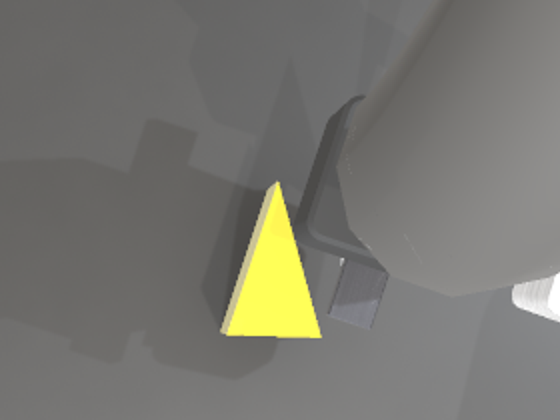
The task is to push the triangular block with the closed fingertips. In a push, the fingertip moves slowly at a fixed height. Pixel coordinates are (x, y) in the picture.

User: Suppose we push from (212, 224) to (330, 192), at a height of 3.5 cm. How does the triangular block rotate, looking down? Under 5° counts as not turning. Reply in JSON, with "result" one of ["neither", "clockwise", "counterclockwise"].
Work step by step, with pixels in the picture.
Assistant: In the picture, it goes mostly right.
The center of mass is at (270, 284).
The push's line passes above the center of mass.
Pushing right, above the center of mass, turns it clockwise.
Answer: {"result": "clockwise"}
